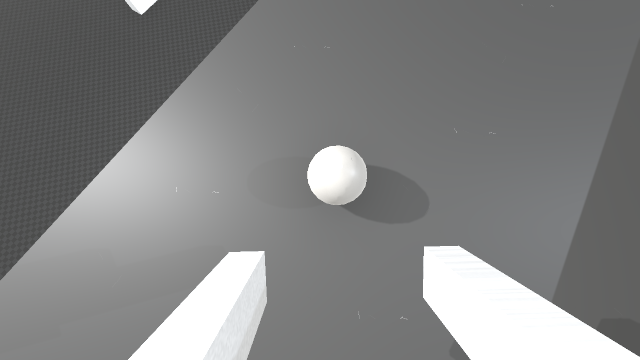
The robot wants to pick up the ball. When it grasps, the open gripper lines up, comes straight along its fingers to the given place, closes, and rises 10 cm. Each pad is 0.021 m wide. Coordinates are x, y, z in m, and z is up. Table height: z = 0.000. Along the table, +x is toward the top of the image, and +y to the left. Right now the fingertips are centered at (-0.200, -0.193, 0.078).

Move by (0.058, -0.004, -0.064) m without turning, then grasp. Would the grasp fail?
No

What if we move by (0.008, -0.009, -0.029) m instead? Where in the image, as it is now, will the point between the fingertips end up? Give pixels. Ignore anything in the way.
(355, 248)

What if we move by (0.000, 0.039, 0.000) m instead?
(247, 272)

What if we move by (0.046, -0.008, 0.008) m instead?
(362, 158)

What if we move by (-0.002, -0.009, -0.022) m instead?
(357, 269)

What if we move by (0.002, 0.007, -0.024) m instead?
(324, 261)

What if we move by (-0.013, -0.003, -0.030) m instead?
(345, 291)

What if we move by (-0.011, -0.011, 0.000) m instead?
(373, 303)
